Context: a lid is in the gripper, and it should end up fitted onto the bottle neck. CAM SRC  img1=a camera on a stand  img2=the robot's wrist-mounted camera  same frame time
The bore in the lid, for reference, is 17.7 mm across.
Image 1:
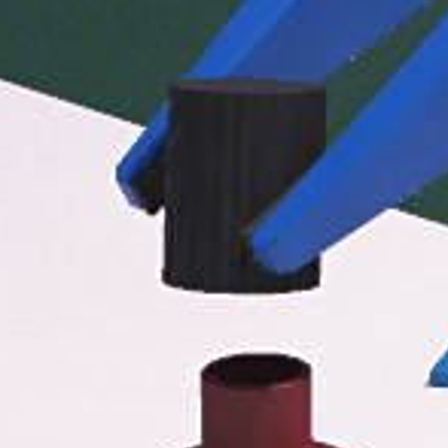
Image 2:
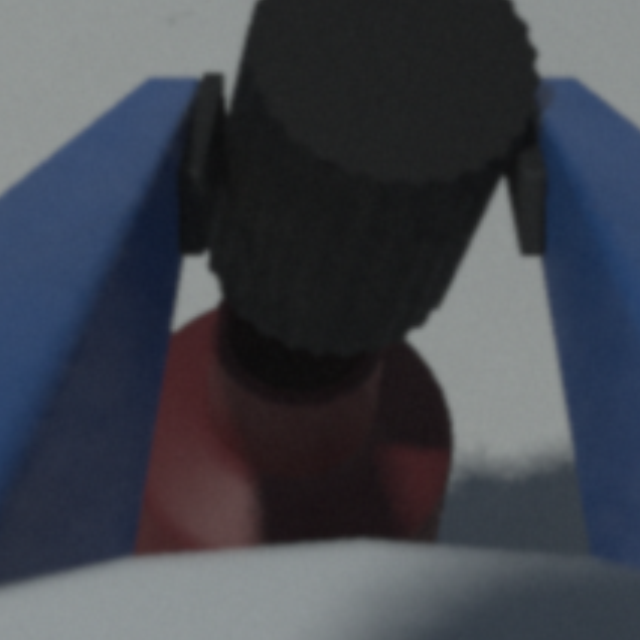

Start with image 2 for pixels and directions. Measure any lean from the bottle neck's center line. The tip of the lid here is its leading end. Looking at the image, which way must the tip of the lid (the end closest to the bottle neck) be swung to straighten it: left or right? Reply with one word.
right

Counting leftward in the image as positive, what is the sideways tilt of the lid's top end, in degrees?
-7°

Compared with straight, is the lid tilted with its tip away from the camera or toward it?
It's tilted with its tip away from the camera.

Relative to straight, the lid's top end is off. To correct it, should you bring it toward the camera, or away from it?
away

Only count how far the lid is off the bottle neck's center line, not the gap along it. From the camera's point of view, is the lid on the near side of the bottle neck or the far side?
The far side.

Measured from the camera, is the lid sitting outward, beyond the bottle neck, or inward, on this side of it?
Outward

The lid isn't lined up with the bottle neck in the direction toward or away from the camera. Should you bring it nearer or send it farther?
Nearer

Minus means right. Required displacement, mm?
2.1 mm

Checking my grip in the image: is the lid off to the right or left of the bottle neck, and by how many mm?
Right, 2.1 mm

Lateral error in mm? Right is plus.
2.1 mm
